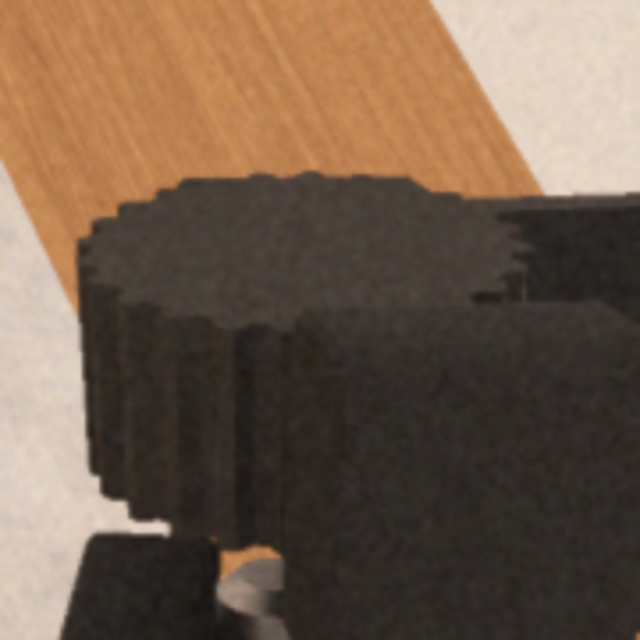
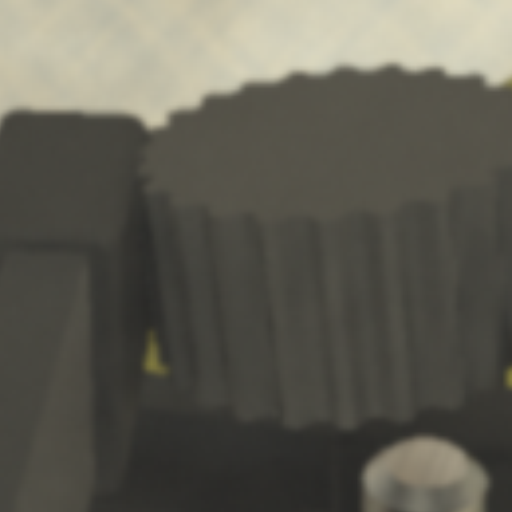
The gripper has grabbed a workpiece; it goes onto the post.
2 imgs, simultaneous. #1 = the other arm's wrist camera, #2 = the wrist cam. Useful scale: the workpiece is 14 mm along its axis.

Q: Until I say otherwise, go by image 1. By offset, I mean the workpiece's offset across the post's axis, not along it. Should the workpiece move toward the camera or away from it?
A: away
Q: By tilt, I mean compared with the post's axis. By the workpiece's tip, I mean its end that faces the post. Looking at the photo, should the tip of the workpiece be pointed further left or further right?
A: It should be pointed further left.
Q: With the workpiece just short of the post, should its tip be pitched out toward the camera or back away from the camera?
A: Out toward the camera
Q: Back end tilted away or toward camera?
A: toward
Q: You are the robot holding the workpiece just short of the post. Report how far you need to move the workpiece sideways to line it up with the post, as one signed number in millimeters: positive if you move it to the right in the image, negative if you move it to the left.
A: -1 mm
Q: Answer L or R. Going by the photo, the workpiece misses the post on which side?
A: R
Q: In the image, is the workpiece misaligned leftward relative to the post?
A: No
